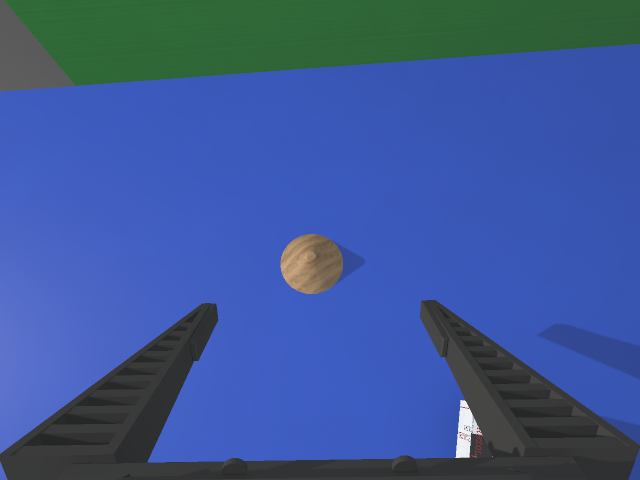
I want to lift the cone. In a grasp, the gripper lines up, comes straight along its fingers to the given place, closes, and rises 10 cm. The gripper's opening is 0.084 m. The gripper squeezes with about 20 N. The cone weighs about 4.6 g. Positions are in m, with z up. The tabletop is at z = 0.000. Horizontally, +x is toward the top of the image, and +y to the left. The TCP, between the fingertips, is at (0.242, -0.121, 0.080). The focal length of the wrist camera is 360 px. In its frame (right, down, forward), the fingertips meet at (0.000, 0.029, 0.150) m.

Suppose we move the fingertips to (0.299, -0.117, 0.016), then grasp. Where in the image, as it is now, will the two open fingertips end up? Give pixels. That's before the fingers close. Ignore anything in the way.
(247, 238) and (378, 237)

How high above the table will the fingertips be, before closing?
0.016 m

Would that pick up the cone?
No

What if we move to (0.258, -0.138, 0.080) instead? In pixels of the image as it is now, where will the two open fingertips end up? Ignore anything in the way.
(260, 272) and (455, 270)

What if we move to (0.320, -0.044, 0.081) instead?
(76, 150) and (247, 148)

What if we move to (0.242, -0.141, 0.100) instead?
(257, 301) and (488, 298)
